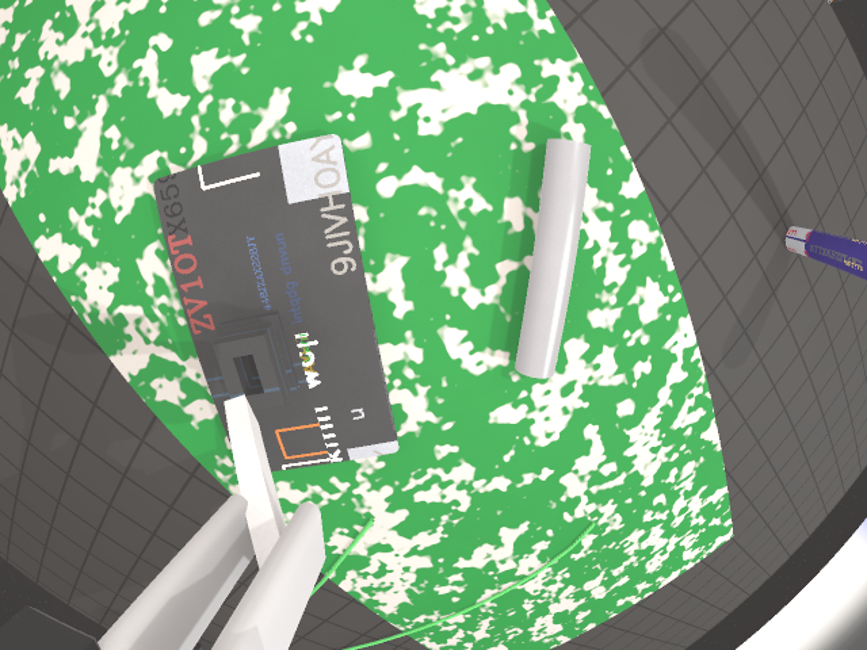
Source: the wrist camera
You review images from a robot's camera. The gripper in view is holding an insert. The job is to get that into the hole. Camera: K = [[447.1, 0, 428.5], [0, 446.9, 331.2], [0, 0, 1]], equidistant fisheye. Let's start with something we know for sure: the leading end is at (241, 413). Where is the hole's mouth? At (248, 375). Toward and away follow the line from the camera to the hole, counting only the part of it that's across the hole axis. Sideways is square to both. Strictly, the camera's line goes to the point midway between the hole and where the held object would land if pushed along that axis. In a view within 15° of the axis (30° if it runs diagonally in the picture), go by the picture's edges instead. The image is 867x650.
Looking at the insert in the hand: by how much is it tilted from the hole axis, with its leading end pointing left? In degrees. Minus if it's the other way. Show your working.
Leading end at (241, 413)
30 mm back along its center line: (260, 494)
If it were straight, that would be at (214, 474)
The difference has a component of 51.2 px right
At about 4.0 px/mm, that's 51.2 / 4.0 = 12.8 mm
Its tail end leans asin(12.8 / 30) = 25° that way, so its leading end points left
Final answer: 25
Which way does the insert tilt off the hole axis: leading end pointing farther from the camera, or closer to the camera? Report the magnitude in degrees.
closer, 4 deg
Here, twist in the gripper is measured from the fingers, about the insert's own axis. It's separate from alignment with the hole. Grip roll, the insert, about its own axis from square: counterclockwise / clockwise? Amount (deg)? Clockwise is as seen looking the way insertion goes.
counterclockwise, 2 deg
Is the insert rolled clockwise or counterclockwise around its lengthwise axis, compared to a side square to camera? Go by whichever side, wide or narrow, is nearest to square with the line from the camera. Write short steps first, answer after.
Across its leading end, its midline runs from (231, 416) to (251, 409)
Square to the camera, that would run from (231, 415) to (252, 411)
So it's rolled about 12° counterclockwise
Final answer: counterclockwise
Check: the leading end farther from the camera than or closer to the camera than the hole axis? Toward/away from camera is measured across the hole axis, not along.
farther
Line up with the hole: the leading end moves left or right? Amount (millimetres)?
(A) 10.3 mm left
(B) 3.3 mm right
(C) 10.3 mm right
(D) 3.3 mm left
D
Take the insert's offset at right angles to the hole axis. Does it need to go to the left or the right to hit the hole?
left
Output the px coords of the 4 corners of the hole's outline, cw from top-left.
(232, 357), (252, 354), (264, 392), (245, 396)
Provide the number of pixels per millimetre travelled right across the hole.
3.1
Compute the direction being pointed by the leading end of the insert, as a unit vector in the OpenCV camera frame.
[-0.43, -0.57, 0.70]
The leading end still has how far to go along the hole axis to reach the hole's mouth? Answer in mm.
14.9 mm
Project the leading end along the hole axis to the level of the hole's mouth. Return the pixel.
(252, 390)
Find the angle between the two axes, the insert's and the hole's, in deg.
26 deg
